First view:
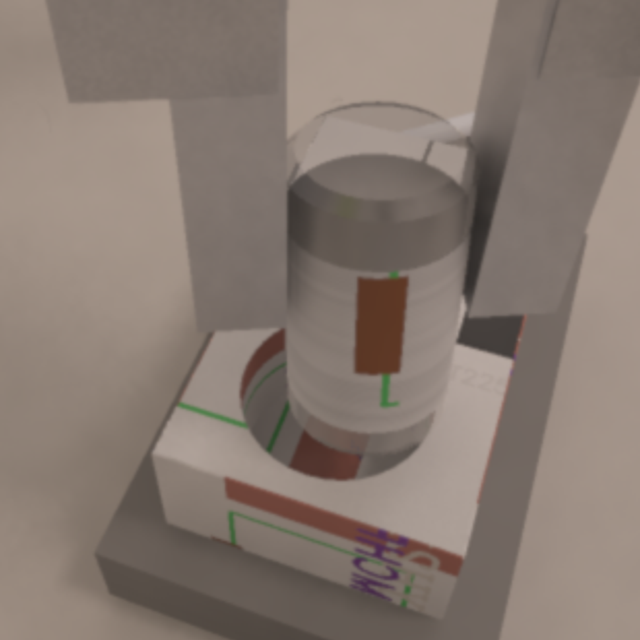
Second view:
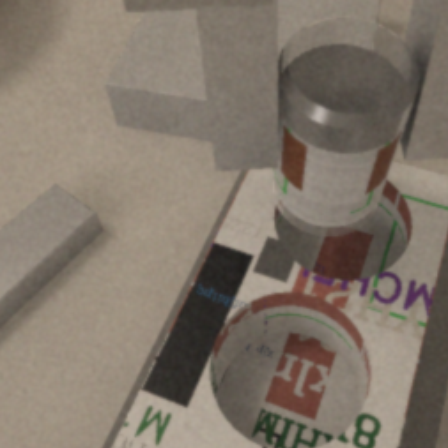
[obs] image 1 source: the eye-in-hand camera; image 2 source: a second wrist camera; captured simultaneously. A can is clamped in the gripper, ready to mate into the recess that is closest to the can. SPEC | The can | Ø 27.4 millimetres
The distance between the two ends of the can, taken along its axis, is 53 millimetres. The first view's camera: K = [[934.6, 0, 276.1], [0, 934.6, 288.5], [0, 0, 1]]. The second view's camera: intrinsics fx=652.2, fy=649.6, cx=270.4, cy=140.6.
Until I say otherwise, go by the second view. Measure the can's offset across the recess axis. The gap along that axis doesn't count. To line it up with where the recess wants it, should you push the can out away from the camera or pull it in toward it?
Pull in
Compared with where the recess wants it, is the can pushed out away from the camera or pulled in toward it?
Pushed out
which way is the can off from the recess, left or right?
left
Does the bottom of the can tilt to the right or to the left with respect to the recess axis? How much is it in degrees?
left, 3°
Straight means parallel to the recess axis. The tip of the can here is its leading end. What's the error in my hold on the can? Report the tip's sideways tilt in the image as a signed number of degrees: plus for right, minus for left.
-3°
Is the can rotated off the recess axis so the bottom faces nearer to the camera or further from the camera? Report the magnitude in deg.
further, 7°
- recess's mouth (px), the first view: (337, 392)
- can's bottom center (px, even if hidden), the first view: (366, 398)
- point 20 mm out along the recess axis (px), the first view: (342, 326)
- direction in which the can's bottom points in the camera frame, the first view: [0.03, 0.73, 0.68]
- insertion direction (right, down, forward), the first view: [0.01, 0.63, 0.77]
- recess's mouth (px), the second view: (342, 218)
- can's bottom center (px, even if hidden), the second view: (325, 191)
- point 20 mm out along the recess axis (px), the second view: (349, 172)
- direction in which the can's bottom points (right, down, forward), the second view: [-0.02, 0.53, 0.85]
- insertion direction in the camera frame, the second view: [0.01, 0.63, 0.77]
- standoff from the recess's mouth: 5.4 mm
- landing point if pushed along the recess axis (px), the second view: (324, 202)
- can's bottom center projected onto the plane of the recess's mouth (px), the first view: (364, 415)
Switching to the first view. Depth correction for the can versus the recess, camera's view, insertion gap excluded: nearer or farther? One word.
farther
